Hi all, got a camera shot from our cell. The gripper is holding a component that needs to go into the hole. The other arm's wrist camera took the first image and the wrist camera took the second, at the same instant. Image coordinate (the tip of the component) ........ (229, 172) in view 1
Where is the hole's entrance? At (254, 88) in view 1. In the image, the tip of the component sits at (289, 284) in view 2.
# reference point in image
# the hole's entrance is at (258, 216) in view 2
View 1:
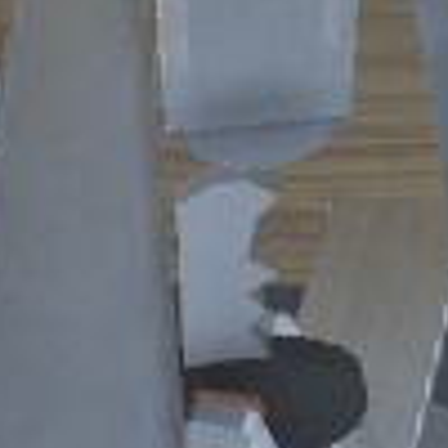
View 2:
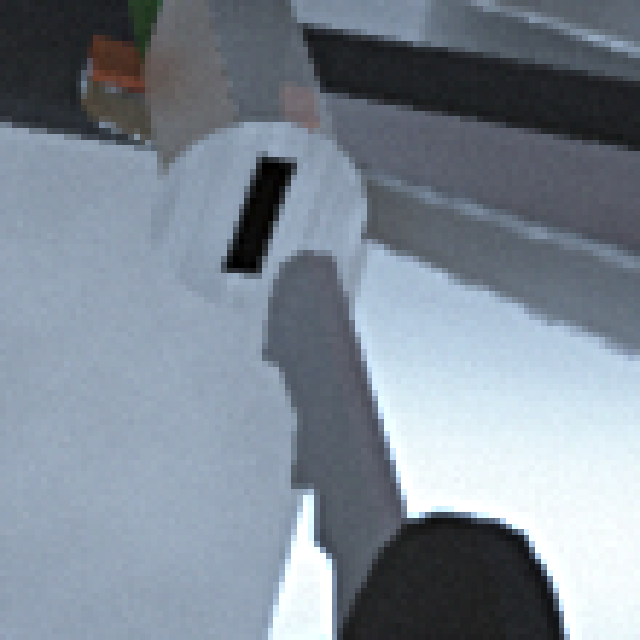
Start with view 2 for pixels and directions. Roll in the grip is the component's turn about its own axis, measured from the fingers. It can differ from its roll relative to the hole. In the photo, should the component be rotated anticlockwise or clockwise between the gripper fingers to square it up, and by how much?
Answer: It should be rotated 21° anticlockwise between the fingers.

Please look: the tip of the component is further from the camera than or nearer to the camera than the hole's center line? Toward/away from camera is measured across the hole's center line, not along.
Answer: Nearer

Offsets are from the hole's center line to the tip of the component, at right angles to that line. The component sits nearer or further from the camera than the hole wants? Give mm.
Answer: Nearer, 2 mm.

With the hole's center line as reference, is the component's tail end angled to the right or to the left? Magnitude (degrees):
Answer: 0 deg
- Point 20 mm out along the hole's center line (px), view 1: (253, 223)
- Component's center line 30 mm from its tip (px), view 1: (230, 340)
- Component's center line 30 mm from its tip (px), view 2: (368, 589)
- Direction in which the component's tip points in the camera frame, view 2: [-0.07, -0.43, 0.90]
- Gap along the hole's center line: 0.012 m
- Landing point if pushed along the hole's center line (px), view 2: (265, 192)
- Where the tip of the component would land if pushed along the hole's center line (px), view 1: (228, 90)

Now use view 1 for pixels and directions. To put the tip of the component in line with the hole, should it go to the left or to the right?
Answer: Right

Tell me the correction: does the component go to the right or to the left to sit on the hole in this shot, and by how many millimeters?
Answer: To the right, 2 millimeters

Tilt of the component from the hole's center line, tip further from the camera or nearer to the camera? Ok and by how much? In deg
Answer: 0 deg
